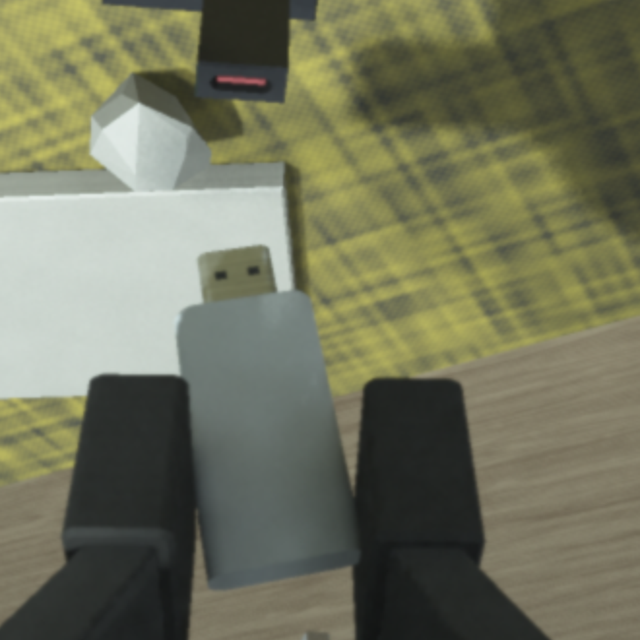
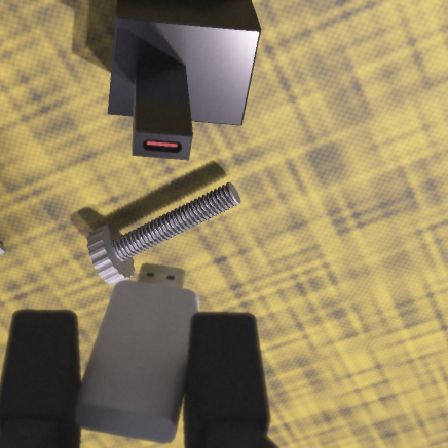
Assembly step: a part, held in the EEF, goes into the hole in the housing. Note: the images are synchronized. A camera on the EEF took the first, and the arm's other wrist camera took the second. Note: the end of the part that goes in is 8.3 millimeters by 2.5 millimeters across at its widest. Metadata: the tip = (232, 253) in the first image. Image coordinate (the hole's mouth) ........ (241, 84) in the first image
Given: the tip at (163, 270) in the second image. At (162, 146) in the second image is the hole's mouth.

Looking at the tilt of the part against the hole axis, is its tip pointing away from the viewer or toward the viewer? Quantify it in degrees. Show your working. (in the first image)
If it were straight, the part would be seen about 53° from end-on
It's seen about 59° from end-on
Its back end leans 59 - 53 = 6° away from the viewer, so its tip points toward the viewer
=> Toward, 6°
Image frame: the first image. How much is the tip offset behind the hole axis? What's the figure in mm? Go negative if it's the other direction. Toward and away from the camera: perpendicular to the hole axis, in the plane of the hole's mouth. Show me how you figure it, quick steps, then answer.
The first image: tip at (232, 253), hole at (241, 84)
The second image: tip at (163, 270), hole at (162, 146)
Let g be the gap along the axis, d the offset away from the first image's camera, and s the offset to the right in the first image
s ≈ 0.1 mm
In the first image it looks 19.1 mm out along the axis: 0.69 g + 0.72 d = 19.1
In the second image it looks 22.5 mm out along the axis: 0.57 g - 0.82 d - 0.09 s = 22.5
Solving: g = 32.6 mm, d = -4.8 mm
=> -4.8
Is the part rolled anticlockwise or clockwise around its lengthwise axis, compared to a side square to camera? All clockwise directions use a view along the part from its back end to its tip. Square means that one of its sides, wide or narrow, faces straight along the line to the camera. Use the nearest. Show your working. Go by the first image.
Across its tip, its midline runs from (196, 258) to (268, 248)
Square to the camera, that would run from (197, 260) to (268, 246)
So it's rolled about 4° clockwise
=> Clockwise
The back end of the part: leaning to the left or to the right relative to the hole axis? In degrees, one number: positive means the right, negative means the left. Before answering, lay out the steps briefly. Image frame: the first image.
Tip at (232, 253)
30 mm back along its center line: (279, 525)
If it were straight, that would be at (218, 517)
The difference has a component of 61.7 px to the right
At about 10.7 px/mm, that's 61.7 / 10.7 = 5.8 mm
Its back end leans asin(5.8 / 30) = 11° that way, so its tip points to the left
=> 11
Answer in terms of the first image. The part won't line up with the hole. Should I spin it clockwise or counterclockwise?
Spin it 5° clockwise.
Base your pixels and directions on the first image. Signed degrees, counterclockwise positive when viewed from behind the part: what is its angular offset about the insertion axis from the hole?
+5
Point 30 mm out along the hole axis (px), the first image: (231, 260)
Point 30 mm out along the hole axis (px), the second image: (165, 240)
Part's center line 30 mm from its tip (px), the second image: (129, 400)
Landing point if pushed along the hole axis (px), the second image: (159, 164)
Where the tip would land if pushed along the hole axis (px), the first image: (243, 58)
